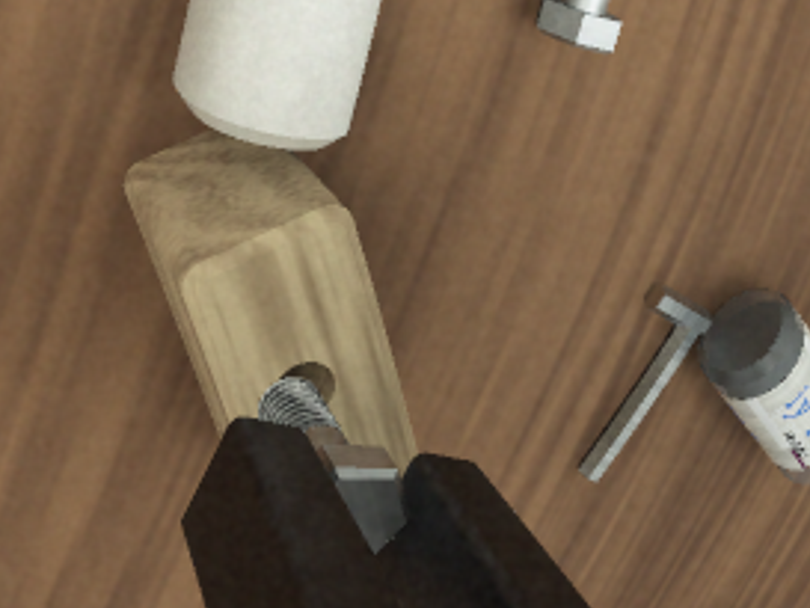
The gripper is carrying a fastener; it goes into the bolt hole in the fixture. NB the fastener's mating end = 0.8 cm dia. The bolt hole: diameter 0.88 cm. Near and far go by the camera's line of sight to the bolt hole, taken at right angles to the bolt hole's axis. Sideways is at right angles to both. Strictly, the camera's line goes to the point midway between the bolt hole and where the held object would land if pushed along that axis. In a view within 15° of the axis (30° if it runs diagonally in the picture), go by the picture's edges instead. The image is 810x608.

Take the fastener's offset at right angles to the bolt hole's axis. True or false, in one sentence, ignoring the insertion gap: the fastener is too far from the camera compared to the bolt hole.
False, it is not too far from the camera.
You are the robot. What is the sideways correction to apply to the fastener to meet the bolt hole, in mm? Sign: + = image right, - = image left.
+2.5 mm
